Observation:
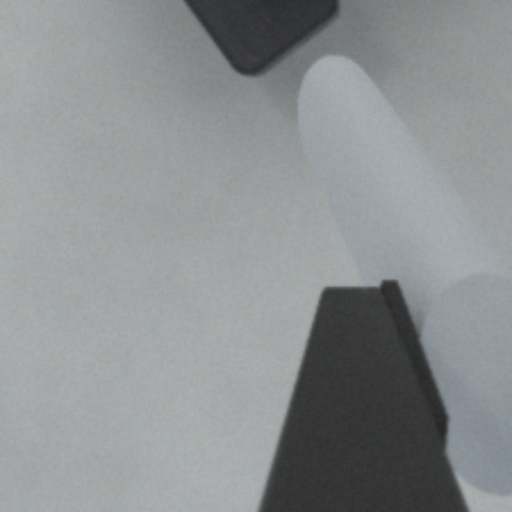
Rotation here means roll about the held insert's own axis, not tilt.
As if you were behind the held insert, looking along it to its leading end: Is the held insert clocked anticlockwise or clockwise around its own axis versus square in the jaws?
anticlockwise
